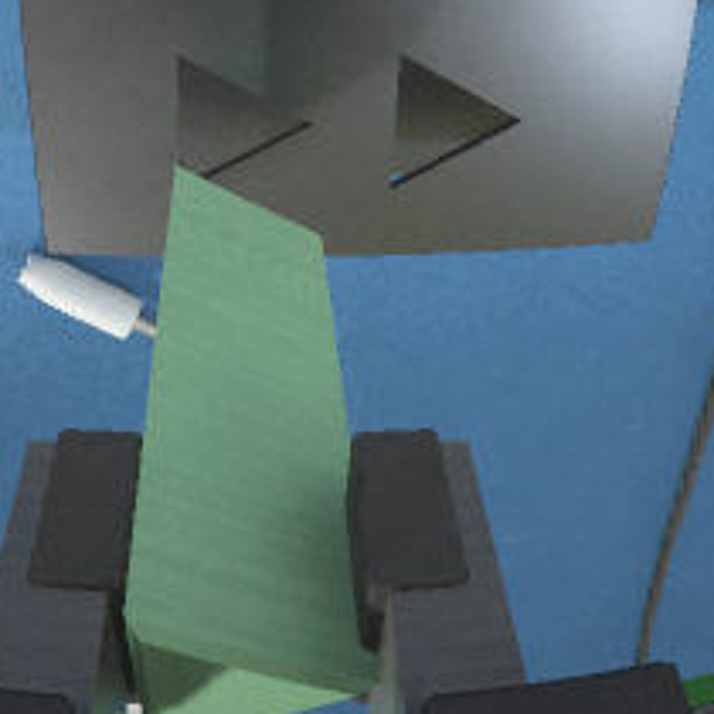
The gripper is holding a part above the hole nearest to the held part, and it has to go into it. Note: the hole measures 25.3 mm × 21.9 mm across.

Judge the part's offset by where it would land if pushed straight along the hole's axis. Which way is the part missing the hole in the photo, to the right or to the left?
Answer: It's missing it to the right.
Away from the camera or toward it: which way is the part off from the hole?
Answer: away
